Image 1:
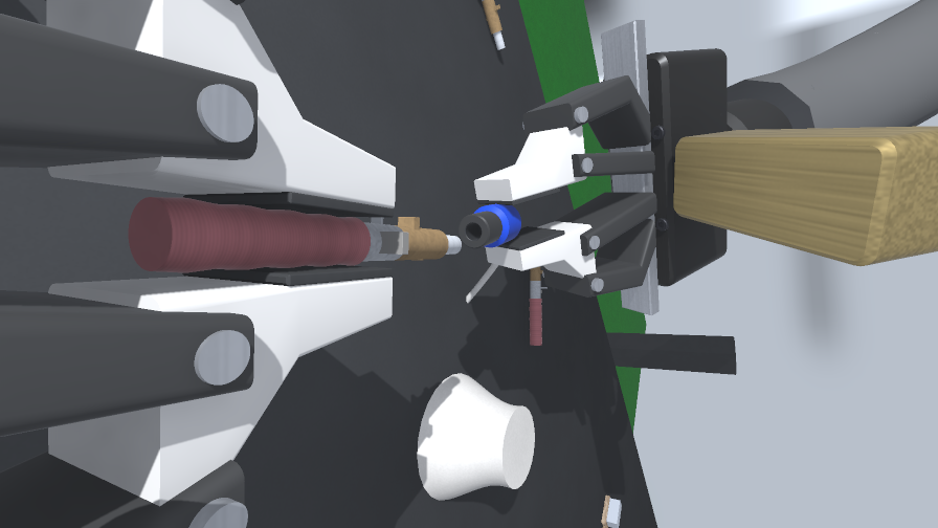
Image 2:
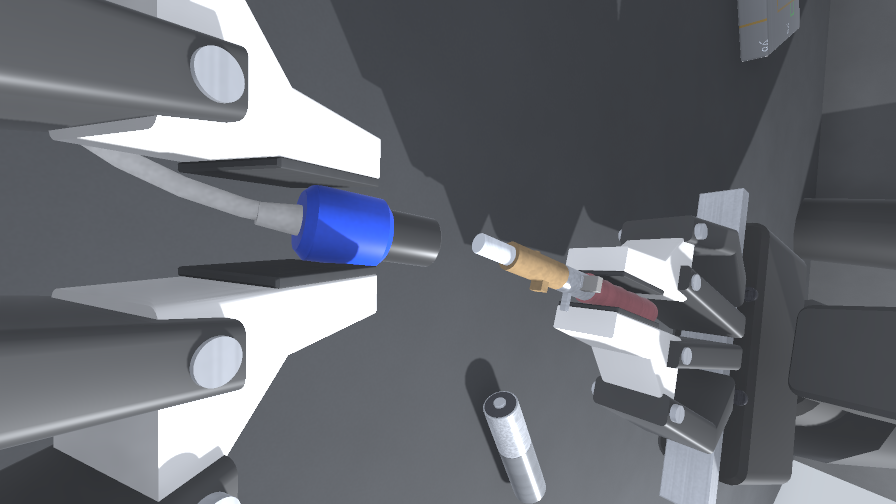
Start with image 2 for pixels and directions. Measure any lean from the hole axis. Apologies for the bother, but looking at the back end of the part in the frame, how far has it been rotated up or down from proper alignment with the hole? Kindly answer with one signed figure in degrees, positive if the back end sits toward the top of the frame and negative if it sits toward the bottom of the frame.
-10°
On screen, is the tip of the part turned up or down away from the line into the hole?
up
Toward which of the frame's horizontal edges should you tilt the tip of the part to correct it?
Toward the bottom edge
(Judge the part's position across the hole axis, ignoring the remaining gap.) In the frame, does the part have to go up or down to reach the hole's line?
It has to go down in the frame.
